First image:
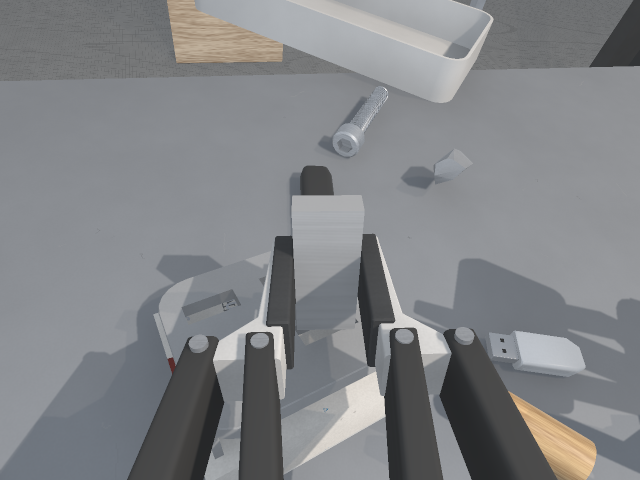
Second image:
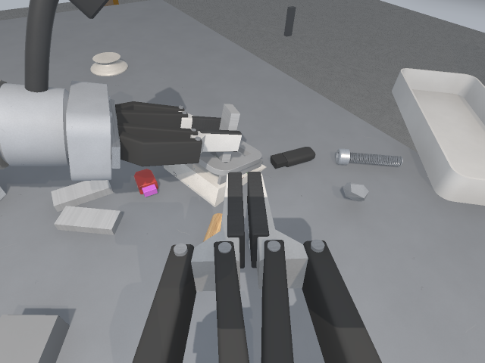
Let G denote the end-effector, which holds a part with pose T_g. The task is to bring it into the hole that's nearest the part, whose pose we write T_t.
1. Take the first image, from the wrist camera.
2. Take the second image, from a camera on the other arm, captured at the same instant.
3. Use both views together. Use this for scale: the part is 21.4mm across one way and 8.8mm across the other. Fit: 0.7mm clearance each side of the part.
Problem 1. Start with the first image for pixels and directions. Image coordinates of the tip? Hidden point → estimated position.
x=325, y=320
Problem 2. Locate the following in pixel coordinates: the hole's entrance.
x=326, y=324
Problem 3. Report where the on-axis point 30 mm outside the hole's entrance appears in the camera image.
x=325, y=263
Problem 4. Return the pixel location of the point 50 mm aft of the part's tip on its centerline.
x=327, y=210
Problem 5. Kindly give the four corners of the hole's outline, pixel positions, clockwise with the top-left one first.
x=293, y=327, x=344, y=305, x=358, y=322, x=305, y=345
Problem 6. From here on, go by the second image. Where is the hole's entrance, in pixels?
x=220, y=156
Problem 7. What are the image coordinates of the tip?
x=222, y=156
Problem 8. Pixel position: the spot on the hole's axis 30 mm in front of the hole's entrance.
x=226, y=130
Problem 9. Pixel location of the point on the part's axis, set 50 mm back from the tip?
x=231, y=111
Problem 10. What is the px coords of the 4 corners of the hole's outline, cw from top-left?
x=209, y=152, x=216, y=150, x=231, y=160, x=225, y=163
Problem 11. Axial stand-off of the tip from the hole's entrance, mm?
0.4 mm
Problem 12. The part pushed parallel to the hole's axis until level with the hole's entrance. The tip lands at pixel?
x=222, y=156
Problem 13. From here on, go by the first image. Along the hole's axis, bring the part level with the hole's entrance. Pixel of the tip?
x=325, y=321
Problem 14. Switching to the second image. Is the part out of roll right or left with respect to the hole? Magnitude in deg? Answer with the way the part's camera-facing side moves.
Left, 28 degrees
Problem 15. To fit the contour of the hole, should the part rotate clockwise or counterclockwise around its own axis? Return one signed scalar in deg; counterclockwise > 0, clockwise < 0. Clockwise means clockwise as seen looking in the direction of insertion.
28
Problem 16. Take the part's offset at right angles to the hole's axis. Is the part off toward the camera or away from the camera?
away from the camera
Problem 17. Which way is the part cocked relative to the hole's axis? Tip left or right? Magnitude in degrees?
Right, 1 degree
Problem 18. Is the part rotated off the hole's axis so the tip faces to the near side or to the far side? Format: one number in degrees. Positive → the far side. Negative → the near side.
1
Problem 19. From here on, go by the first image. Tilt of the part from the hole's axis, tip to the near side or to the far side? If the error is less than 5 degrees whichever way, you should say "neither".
neither
